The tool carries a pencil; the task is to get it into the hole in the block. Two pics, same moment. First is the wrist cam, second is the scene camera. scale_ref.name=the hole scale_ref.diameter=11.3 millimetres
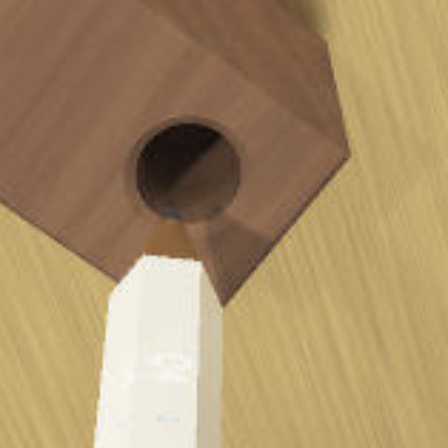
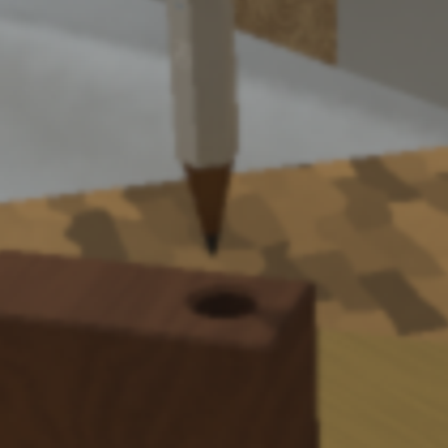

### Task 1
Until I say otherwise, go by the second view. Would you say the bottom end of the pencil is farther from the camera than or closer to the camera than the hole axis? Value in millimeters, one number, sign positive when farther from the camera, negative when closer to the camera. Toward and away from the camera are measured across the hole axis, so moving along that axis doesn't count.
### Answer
-0.4
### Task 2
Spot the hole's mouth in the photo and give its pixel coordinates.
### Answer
(225, 301)
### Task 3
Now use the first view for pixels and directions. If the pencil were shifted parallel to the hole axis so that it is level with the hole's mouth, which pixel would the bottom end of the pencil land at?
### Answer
(170, 177)
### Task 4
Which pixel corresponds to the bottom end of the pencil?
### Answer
(171, 211)
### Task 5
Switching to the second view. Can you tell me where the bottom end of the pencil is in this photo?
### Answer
(212, 254)
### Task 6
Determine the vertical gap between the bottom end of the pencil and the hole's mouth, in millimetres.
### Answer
8.8 mm
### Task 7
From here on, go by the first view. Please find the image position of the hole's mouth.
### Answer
(188, 178)
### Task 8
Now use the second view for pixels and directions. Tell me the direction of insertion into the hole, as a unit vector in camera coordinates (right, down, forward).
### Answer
[0.07, 0.94, 0.35]
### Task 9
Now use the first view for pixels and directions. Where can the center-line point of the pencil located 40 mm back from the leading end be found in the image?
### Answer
(159, 429)
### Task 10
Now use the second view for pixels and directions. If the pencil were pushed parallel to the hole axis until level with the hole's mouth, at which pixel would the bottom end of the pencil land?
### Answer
(214, 302)
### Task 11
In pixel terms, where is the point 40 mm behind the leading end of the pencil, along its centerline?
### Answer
(201, 30)
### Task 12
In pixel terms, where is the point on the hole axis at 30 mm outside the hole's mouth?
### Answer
(218, 133)
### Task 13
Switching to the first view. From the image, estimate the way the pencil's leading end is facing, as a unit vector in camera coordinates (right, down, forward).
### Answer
[0.06, -0.63, 0.77]
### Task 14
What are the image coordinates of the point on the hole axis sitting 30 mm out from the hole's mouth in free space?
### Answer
(191, 306)
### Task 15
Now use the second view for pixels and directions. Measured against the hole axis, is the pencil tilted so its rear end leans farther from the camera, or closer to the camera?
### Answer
closer
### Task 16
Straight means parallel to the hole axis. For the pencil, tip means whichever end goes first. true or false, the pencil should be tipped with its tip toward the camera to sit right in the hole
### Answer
true
